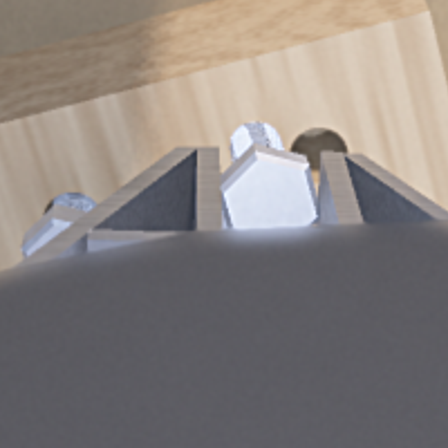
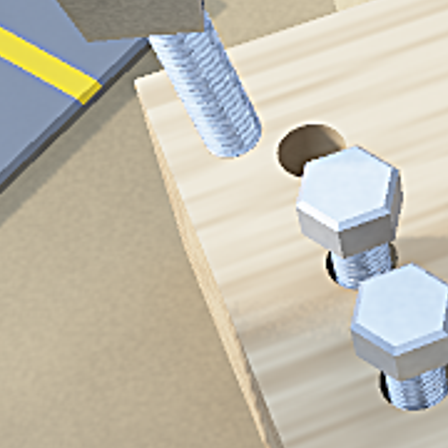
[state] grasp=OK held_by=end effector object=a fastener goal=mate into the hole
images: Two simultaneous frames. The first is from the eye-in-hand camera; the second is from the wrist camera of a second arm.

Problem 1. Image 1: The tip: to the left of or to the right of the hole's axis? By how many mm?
left, 6 mm
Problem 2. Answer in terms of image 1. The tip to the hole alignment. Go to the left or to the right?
right
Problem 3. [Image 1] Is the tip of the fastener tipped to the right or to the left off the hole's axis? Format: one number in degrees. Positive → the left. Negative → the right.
2
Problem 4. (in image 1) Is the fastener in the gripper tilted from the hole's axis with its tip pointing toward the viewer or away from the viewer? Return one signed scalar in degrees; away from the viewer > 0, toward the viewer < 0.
9
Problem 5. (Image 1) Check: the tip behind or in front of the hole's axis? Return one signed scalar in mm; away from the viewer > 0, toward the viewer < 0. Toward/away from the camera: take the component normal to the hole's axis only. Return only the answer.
-6
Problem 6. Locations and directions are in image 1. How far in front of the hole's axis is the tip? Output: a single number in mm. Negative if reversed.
6
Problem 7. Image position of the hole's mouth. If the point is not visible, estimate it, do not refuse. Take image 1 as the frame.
(318, 155)
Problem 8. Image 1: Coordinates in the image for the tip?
(255, 146)
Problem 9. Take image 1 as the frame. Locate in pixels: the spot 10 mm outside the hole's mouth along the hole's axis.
(325, 190)
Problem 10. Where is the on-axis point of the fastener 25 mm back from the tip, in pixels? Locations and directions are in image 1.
(269, 202)
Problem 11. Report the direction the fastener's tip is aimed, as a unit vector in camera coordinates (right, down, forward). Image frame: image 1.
[-0.09, -0.20, 0.97]
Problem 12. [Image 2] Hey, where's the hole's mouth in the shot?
(311, 150)
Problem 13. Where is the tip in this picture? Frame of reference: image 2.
(234, 136)
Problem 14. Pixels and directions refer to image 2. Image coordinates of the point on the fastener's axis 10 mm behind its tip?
(195, 59)
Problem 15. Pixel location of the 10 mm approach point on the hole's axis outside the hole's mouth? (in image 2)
(296, 78)
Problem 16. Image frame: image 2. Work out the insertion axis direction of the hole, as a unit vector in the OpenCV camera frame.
[0.00, 0.61, 0.79]
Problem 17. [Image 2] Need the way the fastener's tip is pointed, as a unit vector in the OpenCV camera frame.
[0.16, 0.60, 0.79]
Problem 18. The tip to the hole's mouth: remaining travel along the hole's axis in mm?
12 mm
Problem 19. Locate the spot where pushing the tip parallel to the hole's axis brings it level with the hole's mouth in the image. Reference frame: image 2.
(255, 220)
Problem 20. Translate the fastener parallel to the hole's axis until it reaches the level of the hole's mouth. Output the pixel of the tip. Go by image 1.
(252, 107)
